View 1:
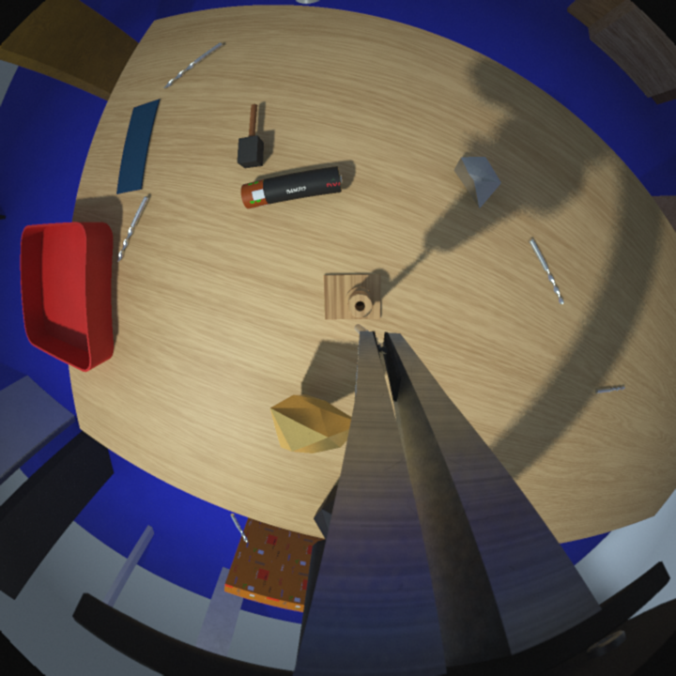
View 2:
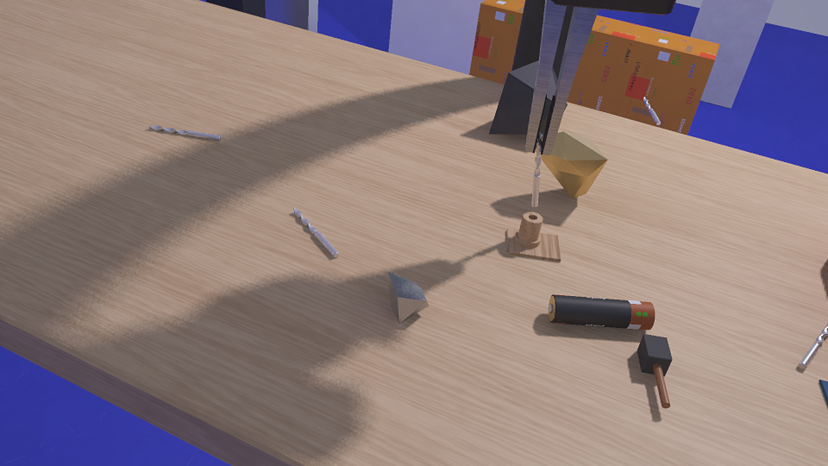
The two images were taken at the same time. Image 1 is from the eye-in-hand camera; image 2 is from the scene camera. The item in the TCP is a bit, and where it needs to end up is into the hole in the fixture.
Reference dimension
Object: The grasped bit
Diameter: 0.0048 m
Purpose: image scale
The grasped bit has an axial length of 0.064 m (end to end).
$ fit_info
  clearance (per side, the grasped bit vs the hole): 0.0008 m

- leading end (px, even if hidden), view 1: [358, 327]
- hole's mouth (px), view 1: [360, 306]
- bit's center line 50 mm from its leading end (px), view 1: [377, 343]
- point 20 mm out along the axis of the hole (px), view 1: [361, 313]
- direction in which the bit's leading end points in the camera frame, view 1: [-0.10, -0.18, 0.98]
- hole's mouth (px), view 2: [532, 217]
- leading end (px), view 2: [534, 205]
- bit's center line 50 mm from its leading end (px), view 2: [538, 150]
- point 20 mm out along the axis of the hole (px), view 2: [538, 194]
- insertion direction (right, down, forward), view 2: [-0.10, 0.81, 0.57]
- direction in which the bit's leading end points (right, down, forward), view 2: [0.06, 0.75, 0.66]
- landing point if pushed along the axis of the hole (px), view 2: [534, 207]
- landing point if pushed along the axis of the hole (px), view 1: [357, 326]
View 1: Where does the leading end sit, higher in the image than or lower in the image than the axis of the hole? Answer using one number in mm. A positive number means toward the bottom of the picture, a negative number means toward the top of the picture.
+13.3
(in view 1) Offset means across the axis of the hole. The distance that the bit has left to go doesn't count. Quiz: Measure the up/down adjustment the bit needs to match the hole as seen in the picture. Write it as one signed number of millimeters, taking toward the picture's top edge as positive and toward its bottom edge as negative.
+13.3 mm
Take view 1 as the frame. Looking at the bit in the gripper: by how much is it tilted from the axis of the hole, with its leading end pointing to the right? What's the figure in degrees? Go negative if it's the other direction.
-8
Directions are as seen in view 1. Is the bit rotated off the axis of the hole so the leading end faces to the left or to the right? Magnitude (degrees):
left, 8°
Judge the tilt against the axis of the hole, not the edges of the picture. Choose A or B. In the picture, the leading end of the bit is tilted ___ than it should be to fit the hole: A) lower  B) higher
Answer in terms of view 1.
A
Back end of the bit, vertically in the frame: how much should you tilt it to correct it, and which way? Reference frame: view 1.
7°, down
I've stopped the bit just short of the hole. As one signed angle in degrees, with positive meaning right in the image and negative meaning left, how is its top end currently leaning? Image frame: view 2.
-7°
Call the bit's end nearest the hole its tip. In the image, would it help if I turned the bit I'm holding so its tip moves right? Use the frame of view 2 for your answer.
No
